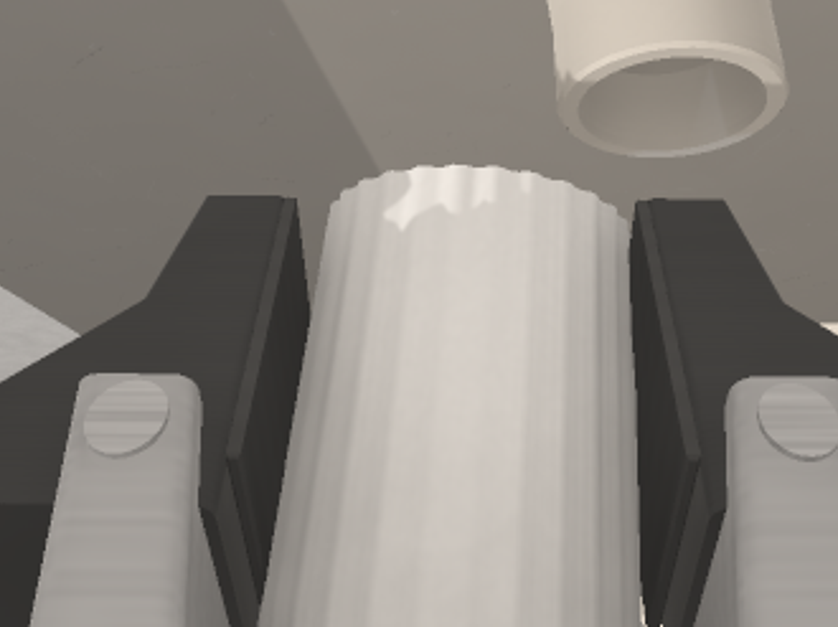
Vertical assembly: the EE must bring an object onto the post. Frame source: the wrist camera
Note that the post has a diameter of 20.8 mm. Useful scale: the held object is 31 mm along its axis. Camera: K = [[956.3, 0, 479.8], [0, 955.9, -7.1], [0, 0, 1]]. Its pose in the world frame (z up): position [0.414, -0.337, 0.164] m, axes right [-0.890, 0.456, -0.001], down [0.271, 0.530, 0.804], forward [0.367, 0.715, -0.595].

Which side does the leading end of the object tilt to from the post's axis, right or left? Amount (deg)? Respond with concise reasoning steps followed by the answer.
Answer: Leading end at (479,232)
20 mm back along its center line: (459,495)
If it were straight, that would be at (478,496)
The difference has a component of 18.6 px left
At about 13.71 px/mm, that's 18.6 / 13.71 = 1.4 mm
Its tail end leans asin(1.4 / 20) = 4° that way, so its leading end points right
Answer: 4° right

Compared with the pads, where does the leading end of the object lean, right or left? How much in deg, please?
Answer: 4° right

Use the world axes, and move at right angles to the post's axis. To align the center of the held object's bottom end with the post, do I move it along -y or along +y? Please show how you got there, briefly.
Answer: Move right ≈ 17.5 mm, along [-0.94, 0.35, 0.00]
Move to the far side ≈ 1.0 mm, along [0.35, 0.94, 0.00]
y: 17.5 × 0.35 + 1.0 × 0.94 = 7.1 mm
Answer: +y

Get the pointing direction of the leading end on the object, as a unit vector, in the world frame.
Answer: [-0.06, 0.03, -1.00]

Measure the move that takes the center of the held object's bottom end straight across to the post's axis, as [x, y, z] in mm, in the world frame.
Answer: [-16.0, 7.2, 0.0]

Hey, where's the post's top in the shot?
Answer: (671,107)

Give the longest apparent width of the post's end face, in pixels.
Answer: 223

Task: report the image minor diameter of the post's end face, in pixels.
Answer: 108

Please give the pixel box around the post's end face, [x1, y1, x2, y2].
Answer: [562, 47, 784, 157]

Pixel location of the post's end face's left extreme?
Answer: (562,113)

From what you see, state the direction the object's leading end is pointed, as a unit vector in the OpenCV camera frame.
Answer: [0.07, -0.80, 0.59]

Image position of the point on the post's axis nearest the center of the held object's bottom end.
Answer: (687,228)

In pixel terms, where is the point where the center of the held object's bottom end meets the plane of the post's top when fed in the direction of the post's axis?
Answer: (479,112)

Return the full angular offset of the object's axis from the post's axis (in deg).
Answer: 4
